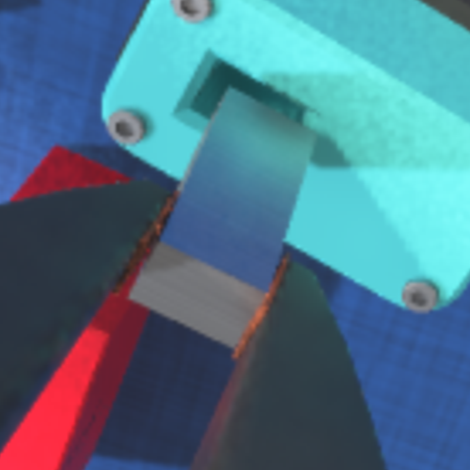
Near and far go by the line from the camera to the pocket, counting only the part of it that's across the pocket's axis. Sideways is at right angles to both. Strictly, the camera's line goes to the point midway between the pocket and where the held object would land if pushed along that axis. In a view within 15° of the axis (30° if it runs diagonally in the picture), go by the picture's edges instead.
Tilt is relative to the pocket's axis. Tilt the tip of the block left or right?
Right

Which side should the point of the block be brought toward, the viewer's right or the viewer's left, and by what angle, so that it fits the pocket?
The viewer's right, 4°

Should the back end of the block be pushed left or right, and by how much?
Left, 4°

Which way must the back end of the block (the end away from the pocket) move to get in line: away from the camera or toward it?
Away from the camera

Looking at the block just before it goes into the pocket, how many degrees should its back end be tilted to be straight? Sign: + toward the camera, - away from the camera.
-5°

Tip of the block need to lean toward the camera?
Yes

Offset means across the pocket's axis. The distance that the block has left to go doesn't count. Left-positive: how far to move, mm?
3.2 mm

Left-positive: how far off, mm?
-3.2 mm

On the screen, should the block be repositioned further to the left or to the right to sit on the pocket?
It should be repositioned further to the left.
